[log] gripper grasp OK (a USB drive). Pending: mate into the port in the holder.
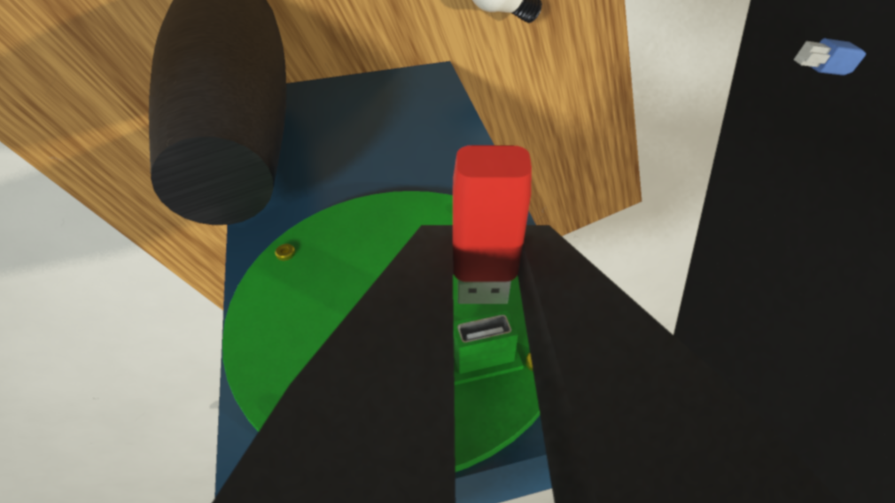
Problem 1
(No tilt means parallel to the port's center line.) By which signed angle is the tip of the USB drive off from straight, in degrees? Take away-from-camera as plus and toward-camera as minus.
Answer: +3.3°

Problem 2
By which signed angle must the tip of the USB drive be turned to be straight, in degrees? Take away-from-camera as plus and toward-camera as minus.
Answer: -3.3°

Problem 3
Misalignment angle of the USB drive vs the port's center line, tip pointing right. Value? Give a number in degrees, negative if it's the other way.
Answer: -1.1

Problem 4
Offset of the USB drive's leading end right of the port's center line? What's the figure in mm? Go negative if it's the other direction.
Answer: -1

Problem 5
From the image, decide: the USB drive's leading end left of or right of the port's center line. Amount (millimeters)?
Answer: Left, 1 mm

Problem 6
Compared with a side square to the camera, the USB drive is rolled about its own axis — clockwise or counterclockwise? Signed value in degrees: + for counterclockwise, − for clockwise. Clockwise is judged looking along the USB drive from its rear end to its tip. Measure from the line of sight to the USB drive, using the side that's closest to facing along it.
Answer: 6.2

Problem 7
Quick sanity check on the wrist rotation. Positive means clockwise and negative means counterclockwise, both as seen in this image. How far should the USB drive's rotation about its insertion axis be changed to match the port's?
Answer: -14.3°

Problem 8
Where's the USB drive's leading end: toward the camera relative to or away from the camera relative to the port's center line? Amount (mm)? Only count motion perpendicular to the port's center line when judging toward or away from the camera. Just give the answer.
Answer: 0 mm

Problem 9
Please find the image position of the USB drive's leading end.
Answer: [482, 296]

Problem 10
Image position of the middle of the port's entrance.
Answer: [484, 328]

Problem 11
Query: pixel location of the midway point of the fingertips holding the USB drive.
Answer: [484, 239]

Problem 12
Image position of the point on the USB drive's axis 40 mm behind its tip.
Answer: [492, 173]

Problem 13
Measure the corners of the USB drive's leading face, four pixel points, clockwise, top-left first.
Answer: [457, 289], [506, 289], [507, 304], [457, 304]

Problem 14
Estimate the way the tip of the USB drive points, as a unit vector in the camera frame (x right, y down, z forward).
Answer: [0.00, 0.63, 0.78]

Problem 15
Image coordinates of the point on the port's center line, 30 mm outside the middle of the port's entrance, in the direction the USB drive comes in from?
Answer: [489, 249]

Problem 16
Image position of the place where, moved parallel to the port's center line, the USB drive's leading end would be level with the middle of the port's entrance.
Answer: [480, 326]
